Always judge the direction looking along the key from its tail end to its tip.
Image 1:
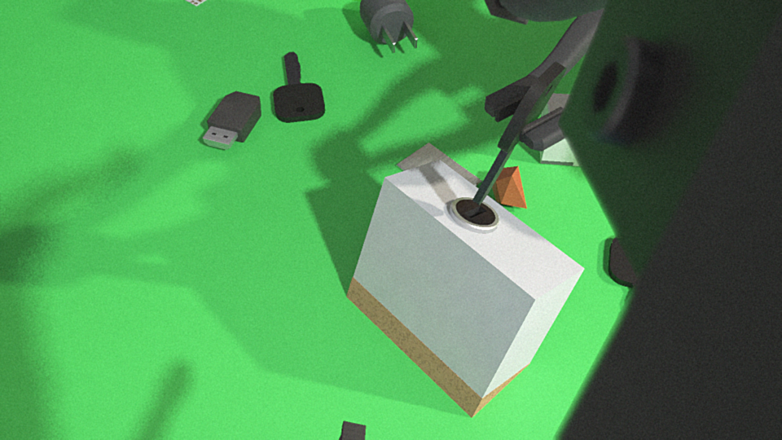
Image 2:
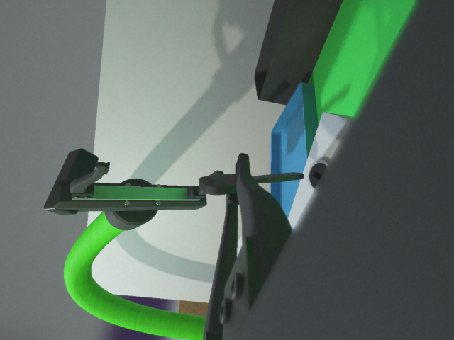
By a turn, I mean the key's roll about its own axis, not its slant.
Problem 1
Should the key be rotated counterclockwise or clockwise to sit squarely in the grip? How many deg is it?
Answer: Clockwise, 24.6°
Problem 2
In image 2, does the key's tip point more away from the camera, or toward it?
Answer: Away
